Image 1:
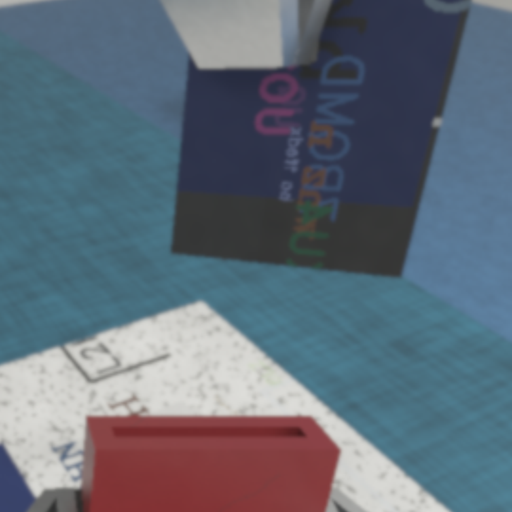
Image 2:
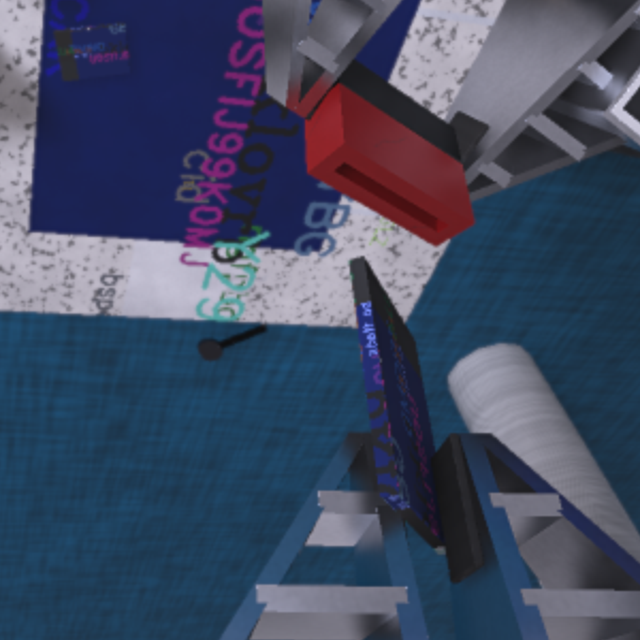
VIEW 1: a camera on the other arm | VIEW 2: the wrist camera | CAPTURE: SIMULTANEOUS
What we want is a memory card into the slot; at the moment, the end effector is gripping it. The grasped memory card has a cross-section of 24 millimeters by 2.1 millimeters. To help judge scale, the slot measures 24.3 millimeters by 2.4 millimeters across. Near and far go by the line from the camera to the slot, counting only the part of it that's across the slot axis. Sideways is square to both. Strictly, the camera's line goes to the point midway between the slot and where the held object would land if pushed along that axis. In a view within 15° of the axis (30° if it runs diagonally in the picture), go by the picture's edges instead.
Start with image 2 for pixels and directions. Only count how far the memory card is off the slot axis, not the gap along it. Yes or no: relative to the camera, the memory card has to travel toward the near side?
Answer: No

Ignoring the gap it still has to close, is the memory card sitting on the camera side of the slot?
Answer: Yes

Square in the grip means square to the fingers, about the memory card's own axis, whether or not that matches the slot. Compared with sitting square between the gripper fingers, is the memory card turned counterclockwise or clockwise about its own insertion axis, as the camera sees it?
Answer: Counterclockwise

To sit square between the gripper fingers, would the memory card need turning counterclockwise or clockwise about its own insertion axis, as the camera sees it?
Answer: Clockwise

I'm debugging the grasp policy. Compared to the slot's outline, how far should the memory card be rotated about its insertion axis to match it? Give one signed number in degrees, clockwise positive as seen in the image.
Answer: -26°

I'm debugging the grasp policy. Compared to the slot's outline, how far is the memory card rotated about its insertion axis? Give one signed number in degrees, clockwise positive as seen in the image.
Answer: 26°

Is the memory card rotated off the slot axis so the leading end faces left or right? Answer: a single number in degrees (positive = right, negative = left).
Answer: -2

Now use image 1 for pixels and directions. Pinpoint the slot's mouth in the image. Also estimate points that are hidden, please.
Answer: [208, 431]

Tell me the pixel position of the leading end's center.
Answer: [278, 263]

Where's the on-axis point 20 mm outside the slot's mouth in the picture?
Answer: [231, 282]

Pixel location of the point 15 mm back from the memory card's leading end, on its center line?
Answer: [301, 125]

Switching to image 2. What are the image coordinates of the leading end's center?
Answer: [384, 301]

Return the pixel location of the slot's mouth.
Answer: [393, 199]

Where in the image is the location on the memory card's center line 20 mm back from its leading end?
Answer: [405, 432]

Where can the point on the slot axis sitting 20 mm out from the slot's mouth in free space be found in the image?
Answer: [407, 300]

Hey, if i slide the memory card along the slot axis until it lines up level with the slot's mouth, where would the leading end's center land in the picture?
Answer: [371, 186]

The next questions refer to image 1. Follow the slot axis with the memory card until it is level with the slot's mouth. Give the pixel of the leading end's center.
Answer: [247, 431]

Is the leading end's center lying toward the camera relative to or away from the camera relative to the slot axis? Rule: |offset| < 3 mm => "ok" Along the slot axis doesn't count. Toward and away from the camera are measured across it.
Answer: ok

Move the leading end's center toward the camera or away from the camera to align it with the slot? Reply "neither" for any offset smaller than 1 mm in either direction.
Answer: Toward
